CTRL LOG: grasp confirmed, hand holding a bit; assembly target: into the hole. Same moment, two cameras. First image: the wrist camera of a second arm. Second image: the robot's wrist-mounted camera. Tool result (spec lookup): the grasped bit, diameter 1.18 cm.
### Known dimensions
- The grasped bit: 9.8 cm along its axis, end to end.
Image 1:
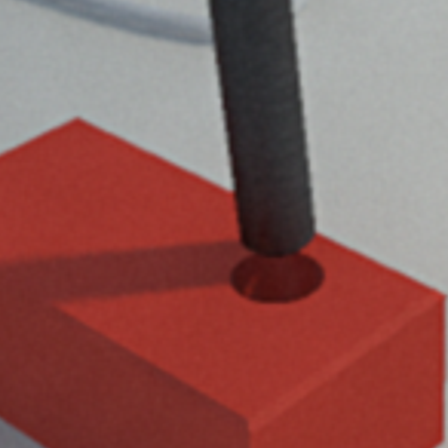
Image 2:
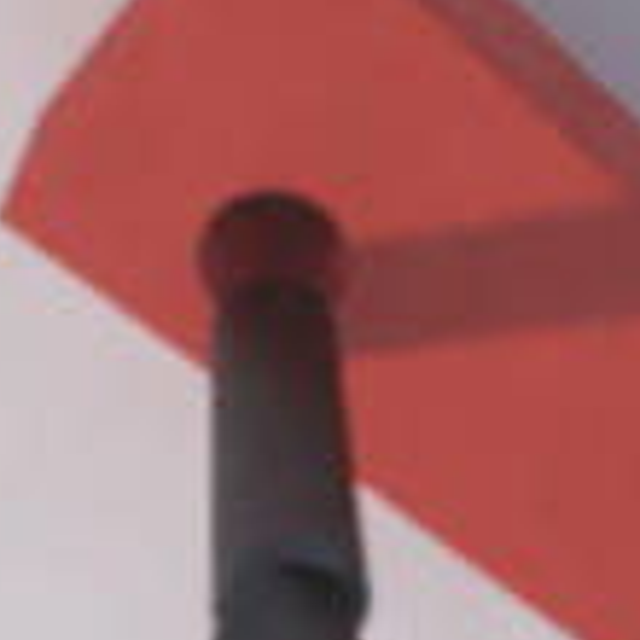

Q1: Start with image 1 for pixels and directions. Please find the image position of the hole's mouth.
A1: (277, 276)
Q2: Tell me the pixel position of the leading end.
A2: (278, 240)
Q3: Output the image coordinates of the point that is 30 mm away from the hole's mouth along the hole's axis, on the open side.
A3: (269, 100)
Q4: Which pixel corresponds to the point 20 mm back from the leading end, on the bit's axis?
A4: (264, 125)
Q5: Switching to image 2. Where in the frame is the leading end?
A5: (273, 327)
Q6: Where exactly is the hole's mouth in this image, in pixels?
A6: (273, 261)
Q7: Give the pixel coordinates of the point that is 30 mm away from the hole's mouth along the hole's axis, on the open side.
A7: (260, 427)
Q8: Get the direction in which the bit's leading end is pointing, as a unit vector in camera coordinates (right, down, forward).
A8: [-0.12, -0.60, 0.79]
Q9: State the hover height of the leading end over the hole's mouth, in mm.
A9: 3.0
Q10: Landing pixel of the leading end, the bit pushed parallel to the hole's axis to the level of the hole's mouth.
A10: (274, 313)
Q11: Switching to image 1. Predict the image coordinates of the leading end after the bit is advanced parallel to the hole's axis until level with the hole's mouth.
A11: (279, 256)
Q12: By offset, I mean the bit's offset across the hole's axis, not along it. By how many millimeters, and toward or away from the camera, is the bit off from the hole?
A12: 5.3 mm away from the camera.
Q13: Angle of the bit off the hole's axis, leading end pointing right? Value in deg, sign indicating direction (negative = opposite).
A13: +4
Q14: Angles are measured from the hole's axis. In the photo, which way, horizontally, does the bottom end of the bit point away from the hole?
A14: Right
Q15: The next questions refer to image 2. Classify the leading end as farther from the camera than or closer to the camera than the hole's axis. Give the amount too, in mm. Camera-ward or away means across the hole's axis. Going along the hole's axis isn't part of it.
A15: 5.3 mm farther
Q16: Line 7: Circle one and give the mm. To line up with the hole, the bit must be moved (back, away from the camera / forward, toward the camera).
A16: Forward, toward the camera, 5.3 mm
